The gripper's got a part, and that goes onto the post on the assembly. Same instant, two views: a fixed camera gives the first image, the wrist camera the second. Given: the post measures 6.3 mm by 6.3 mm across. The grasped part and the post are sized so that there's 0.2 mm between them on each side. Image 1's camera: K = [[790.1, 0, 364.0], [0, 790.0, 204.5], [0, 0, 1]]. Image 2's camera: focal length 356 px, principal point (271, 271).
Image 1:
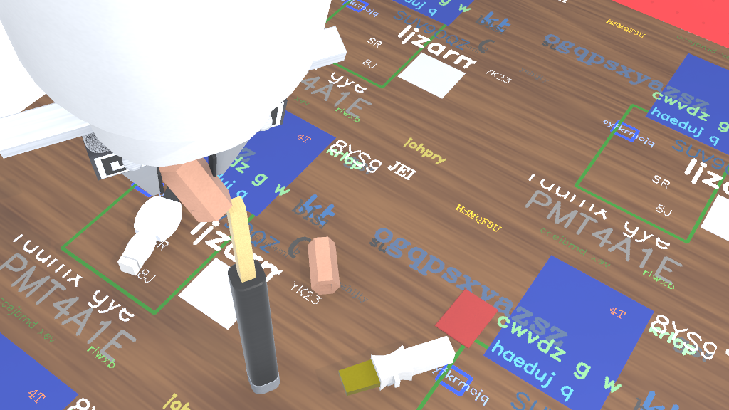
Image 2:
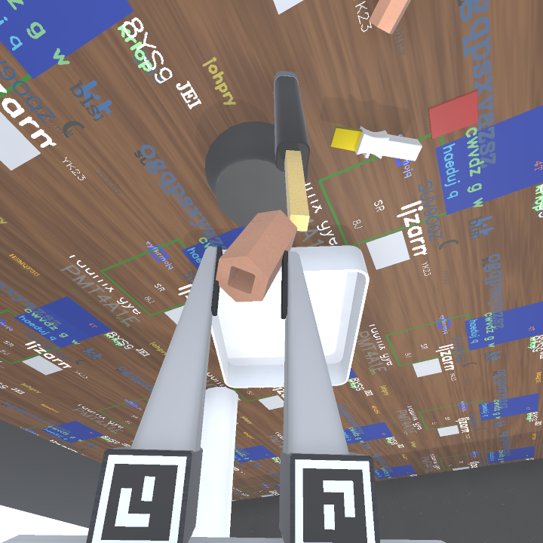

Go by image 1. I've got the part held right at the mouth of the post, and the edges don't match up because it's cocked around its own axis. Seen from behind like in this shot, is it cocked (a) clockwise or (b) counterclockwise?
a

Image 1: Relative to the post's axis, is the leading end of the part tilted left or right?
right

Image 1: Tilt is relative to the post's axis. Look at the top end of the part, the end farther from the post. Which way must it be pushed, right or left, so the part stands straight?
Right

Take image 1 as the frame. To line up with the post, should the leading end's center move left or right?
right

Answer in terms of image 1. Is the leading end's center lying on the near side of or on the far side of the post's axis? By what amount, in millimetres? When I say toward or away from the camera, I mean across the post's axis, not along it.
near side, 2.2 mm

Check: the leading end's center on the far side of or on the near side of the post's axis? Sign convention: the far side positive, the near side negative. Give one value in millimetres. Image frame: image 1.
-2.2
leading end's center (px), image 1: (214, 206)
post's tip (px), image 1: (235, 204)
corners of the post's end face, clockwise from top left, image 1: (224, 201), (240, 195), (246, 208), (229, 213)
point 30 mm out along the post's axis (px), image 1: (226, 149)
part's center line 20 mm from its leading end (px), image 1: (186, 172)
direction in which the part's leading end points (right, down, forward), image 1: [0.32, 0.58, 0.75]
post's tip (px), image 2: (298, 223)
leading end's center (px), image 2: (275, 230)
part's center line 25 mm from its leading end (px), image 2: (247, 271)
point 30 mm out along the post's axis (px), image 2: (305, 289)
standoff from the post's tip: 3.8 mm
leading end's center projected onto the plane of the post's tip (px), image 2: (274, 223)
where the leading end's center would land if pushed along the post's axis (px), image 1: (215, 213)

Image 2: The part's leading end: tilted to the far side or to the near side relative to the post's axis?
far side

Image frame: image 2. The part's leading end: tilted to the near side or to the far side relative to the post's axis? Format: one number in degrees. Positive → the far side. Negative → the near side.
12
